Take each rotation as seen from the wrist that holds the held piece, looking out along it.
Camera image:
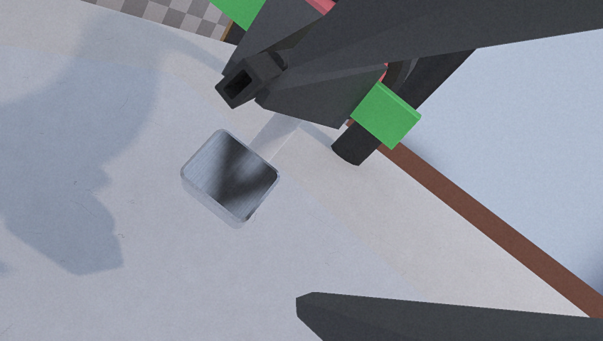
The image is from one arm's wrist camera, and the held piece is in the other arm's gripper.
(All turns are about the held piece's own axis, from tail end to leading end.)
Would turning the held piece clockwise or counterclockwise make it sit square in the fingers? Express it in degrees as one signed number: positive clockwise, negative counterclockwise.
14

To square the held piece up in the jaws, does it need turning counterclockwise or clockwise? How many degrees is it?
clockwise, 14°
